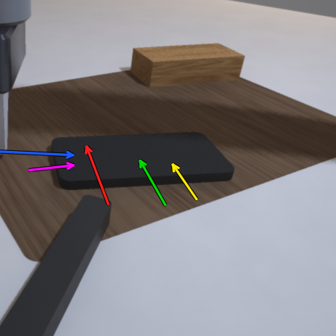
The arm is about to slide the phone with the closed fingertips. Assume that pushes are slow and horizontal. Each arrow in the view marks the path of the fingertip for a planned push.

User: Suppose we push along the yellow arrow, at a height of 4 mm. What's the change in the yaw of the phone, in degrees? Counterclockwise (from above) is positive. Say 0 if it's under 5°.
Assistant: 16
